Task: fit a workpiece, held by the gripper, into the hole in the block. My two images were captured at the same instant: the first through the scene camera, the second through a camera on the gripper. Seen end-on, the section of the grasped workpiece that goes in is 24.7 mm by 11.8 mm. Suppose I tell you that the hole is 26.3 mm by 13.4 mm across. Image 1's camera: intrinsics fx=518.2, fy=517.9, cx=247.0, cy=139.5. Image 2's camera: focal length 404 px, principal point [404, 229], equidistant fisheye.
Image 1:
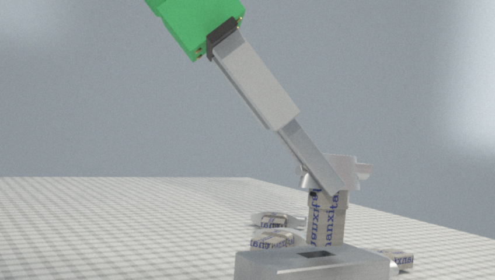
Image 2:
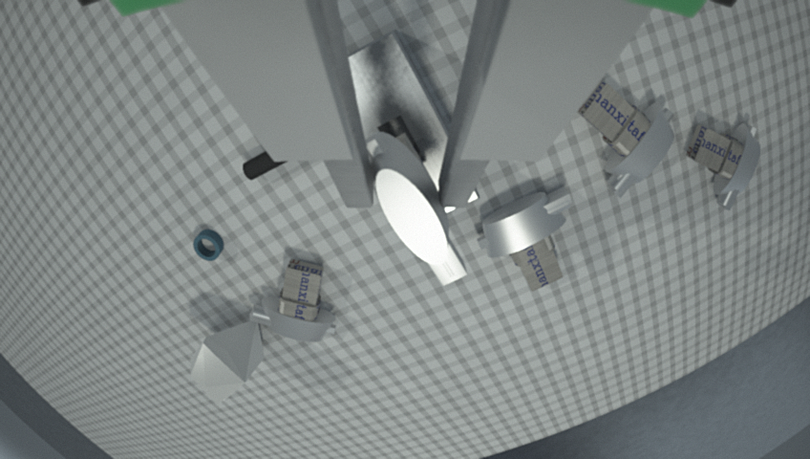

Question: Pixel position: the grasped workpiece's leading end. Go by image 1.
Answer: [324, 244]

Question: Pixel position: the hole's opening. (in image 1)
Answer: [316, 254]

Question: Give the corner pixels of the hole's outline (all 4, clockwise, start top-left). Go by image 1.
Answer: [295, 253], [324, 250], [336, 255], [307, 258]

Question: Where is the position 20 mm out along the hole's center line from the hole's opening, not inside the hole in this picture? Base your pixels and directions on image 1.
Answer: [318, 226]

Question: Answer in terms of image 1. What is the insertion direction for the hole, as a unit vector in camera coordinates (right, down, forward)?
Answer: [-0.08, 1.00, 0.04]

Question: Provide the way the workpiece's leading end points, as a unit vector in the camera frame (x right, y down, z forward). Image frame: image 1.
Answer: [-0.09, 1.00, 0.00]

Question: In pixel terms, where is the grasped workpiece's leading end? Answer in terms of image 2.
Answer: [406, 158]

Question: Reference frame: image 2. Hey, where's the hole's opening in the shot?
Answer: [401, 143]

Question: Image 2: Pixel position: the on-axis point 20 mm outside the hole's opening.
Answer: [400, 155]

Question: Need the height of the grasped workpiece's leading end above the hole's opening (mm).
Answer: 6.5 mm

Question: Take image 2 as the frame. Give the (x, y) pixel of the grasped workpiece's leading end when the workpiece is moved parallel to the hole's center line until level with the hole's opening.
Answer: [406, 154]

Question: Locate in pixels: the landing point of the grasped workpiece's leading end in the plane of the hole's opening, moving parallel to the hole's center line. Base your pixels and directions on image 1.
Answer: [323, 253]

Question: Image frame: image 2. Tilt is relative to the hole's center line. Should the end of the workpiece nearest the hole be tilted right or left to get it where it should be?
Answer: right

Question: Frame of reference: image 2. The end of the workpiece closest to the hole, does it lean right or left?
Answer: It leans left.

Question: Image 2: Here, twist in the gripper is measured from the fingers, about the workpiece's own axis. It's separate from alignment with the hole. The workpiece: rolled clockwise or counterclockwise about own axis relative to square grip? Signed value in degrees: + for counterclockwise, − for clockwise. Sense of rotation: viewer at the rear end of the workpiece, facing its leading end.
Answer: 30

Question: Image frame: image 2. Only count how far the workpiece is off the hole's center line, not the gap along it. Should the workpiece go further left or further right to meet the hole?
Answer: left

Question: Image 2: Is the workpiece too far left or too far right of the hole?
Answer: right

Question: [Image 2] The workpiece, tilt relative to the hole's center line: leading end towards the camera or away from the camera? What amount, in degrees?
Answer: towards, 1°

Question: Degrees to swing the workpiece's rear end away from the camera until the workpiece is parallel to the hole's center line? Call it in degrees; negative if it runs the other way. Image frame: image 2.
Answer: -1

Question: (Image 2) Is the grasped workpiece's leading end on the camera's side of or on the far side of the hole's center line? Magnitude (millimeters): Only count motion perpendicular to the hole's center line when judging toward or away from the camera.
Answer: far side, 5.6 mm

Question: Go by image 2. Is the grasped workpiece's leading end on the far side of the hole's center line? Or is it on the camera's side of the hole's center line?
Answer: far side

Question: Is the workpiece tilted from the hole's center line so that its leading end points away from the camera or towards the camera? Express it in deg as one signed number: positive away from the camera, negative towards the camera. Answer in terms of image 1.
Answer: -3

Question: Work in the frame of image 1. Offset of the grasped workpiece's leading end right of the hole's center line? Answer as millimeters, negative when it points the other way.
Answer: 4.9

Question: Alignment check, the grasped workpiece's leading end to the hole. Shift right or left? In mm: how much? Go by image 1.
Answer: left, 4.9 mm
